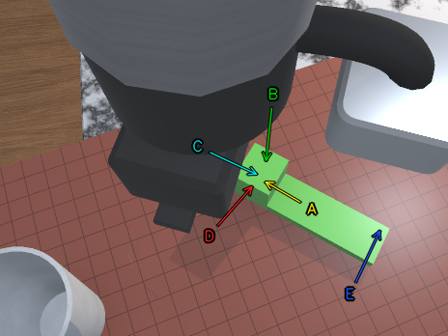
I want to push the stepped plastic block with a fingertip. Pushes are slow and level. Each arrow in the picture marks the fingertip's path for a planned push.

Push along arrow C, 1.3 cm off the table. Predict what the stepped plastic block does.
It slides along with almost no turn.
